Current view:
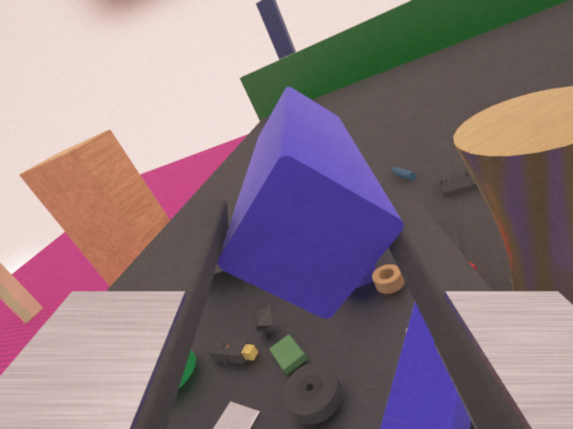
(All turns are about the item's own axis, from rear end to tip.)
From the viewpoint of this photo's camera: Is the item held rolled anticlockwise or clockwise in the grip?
clockwise
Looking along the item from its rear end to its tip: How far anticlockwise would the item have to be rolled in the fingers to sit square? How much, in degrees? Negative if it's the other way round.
30
